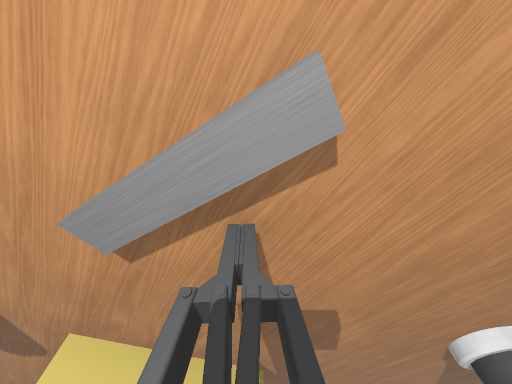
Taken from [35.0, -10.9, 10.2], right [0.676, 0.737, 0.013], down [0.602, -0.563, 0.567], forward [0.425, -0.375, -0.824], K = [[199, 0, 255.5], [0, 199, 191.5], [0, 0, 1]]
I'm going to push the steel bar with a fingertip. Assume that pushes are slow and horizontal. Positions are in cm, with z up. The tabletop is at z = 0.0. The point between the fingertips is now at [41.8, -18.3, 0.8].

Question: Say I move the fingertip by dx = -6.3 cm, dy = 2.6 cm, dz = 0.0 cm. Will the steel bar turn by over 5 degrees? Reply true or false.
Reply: true

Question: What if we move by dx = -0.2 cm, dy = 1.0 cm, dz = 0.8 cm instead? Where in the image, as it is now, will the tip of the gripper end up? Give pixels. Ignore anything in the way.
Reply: [251, 235]
